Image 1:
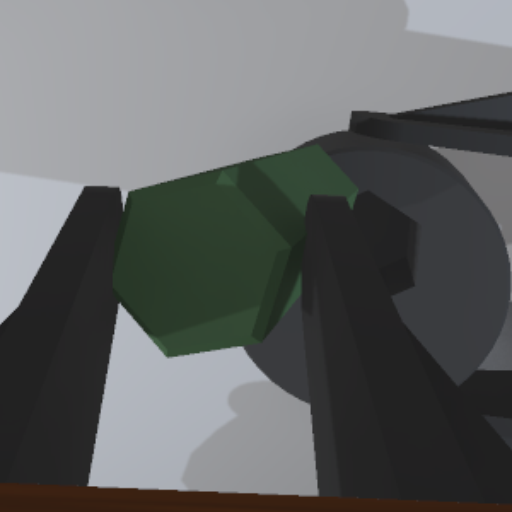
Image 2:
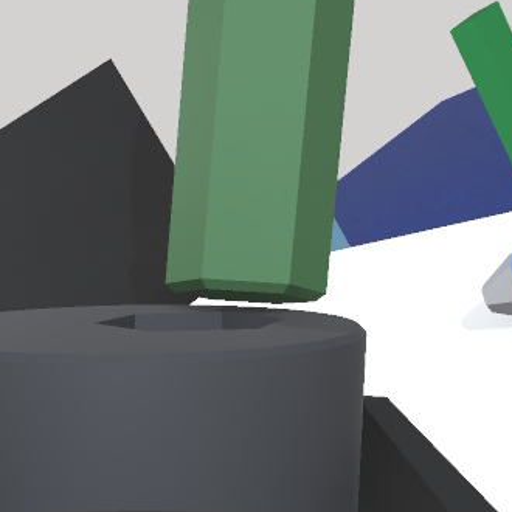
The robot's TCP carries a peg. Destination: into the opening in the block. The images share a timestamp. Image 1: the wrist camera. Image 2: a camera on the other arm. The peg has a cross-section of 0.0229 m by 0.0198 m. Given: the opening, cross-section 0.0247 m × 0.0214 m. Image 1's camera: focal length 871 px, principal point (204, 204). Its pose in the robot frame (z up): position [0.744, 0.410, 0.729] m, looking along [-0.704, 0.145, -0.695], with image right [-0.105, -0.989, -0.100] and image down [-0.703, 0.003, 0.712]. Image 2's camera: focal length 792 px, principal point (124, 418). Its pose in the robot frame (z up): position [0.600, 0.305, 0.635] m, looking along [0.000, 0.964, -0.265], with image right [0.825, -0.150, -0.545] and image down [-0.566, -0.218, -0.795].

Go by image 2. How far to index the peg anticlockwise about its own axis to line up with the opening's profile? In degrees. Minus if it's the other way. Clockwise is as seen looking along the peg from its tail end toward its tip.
13
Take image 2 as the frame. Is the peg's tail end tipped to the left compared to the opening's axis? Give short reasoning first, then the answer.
Tip at (243, 296)
30 mm back along its center line: (263, 82)
If it were straight, that would be at (247, 72)
The difference has a component of 17.1 px to the right
At about 7.36 px/mm, that's 17.1 / 7.36 = 2.3 mm
Its tail end leans asin(2.3 / 30) = 4° that way, so its tip points to the left
Final answer: no
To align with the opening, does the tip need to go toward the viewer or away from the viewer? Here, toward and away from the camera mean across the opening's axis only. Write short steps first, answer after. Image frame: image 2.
Image 2: tip at (243, 296), opening at (190, 320)
Image 1: tip at (300, 200), opening at (362, 251)
Let g be the gap along the axis, d the offset away from image 2's camera, and s the offset to the right in image 2
s ≈ 7.2 mm
In image 2 it looks 3.3 mm out along the axis: 0.99 g + 0.1 d = 3.3
In image 1 it looks -10.5 mm across the axis (right is positive): -0.93 d + 0.38 s = -10.5
Solving: g = 1.9 mm, d = 14.2 mm
Final answer: toward
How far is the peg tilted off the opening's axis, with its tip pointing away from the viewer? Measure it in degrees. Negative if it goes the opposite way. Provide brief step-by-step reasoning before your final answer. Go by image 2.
If it were straight, the peg would be seen about 86° from end-on
It's seen about 95° from end-on
Its tail end leans 95 - 86 = 9° away from the viewer, so its tip points toward the viewer
Final answer: -9
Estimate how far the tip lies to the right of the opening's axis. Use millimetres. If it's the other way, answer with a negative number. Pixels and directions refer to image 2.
7.2
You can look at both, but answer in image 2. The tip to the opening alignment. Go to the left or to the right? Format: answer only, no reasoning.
left
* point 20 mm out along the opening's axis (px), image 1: (366, 283)
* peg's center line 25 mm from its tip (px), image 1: (275, 215)
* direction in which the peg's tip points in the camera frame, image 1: [0.27, -0.11, 0.96]
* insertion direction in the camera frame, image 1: [0.14, -0.22, 0.96]
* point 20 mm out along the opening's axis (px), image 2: (190, 156)
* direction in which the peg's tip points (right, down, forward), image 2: [-0.08, 0.99, 0.08]
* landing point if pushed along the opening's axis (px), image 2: (243, 310)
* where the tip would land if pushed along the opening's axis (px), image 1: (301, 198)
